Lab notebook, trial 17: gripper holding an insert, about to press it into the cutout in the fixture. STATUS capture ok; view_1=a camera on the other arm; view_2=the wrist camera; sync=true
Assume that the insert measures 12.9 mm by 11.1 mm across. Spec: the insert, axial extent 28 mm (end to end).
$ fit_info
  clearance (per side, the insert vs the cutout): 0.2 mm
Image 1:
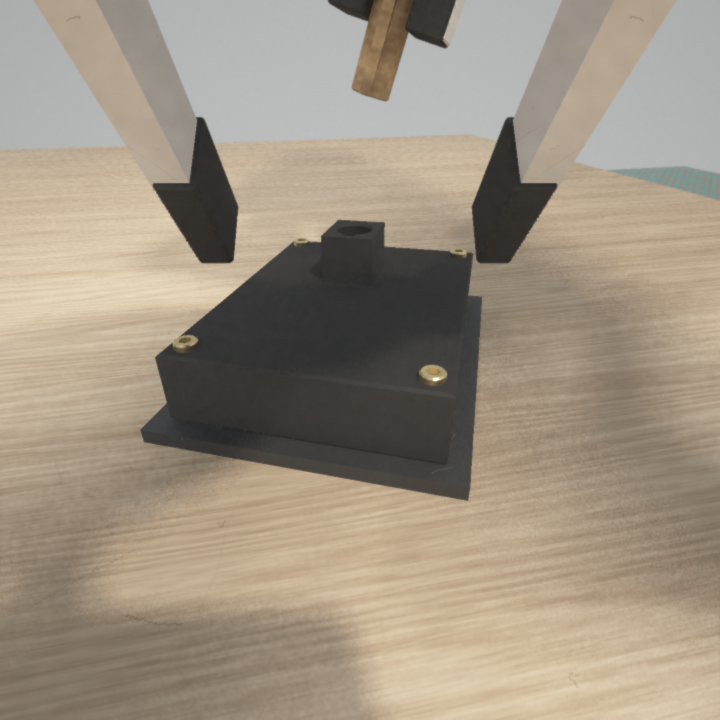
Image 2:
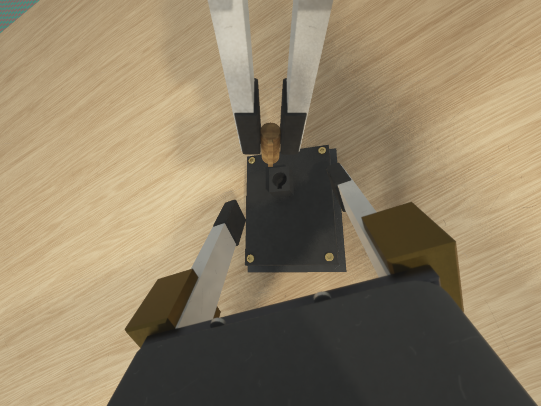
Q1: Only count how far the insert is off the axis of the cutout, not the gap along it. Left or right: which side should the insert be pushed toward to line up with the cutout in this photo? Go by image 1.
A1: left

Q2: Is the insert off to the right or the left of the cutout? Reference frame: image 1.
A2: It's off to the right.
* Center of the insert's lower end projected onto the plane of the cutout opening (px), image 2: (284, 177)
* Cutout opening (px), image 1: (354, 228)
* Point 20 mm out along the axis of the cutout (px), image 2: (271, 169)

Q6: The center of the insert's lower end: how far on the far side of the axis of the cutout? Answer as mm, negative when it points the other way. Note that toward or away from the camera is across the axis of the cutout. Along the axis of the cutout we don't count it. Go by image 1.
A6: 0
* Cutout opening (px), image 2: (279, 179)

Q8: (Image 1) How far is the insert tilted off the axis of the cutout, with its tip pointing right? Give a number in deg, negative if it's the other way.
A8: -17

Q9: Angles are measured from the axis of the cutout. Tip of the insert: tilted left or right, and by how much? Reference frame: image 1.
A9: Left by 17°
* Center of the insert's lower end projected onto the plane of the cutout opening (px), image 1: (368, 228)
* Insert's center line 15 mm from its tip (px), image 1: (386, 34)
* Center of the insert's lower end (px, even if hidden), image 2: (270, 156)
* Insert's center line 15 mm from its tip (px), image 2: (270, 144)
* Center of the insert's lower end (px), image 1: (369, 95)

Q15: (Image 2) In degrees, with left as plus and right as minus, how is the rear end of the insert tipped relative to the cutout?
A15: -17°

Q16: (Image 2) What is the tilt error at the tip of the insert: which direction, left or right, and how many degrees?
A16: Left, 17°
